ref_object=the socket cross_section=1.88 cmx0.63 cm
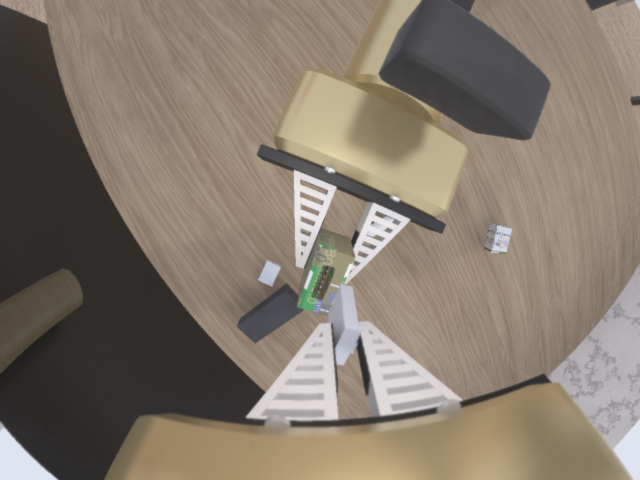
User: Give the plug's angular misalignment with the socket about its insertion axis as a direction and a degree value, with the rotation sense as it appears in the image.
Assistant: anticlockwise 4 deg
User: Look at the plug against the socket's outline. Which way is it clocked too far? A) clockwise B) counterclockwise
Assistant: B
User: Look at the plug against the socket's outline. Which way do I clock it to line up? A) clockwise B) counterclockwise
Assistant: A
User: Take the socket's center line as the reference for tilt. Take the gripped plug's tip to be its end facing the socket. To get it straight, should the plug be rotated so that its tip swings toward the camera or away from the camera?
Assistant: Away from the camera
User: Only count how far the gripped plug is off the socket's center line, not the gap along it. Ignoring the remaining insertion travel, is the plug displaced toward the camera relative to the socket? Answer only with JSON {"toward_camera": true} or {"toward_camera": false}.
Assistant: {"toward_camera": false}
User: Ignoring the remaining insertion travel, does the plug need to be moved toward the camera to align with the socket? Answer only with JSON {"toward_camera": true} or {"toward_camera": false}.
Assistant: {"toward_camera": true}
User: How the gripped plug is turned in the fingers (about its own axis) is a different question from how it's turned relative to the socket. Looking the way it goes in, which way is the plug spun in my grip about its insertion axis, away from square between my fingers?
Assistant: Clockwise
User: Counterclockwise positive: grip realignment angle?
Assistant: +17°
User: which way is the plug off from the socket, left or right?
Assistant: right
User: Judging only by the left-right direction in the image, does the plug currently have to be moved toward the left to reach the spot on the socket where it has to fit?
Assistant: Yes
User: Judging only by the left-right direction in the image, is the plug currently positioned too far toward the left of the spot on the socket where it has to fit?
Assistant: No
